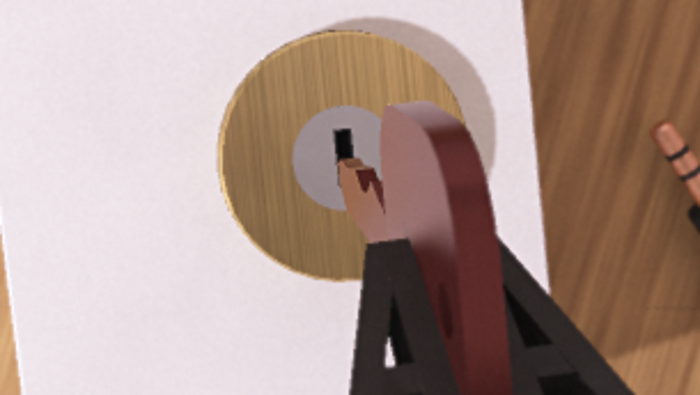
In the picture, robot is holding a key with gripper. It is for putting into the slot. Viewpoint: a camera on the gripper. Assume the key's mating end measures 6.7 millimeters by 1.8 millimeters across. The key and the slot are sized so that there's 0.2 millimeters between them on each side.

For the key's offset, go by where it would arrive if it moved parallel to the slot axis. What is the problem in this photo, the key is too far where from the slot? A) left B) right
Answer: A

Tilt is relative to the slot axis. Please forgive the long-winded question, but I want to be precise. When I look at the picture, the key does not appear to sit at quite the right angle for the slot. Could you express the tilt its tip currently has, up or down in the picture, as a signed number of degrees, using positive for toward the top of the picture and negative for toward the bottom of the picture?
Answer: +2.8°

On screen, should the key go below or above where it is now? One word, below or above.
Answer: below

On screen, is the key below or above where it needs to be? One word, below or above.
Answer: above
